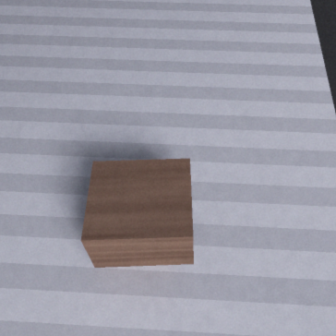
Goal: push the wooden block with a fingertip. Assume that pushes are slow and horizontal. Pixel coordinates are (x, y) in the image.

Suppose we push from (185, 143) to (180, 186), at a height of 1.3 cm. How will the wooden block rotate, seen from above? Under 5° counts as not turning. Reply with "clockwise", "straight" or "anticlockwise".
clockwise

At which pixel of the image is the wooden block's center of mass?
(143, 212)
